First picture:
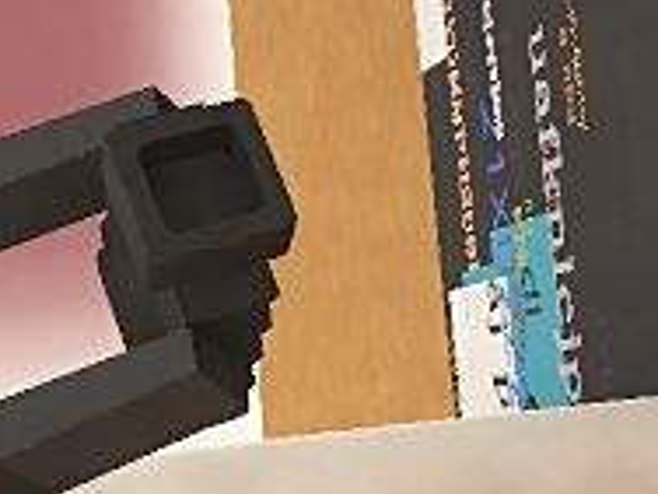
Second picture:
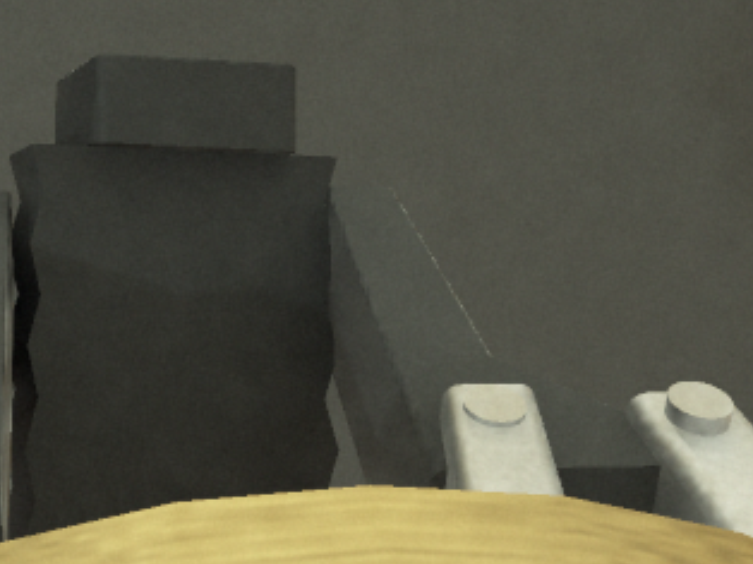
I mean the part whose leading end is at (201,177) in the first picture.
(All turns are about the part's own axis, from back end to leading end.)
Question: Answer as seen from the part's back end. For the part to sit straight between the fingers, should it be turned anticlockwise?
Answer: Yes
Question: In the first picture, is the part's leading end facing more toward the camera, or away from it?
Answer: Toward
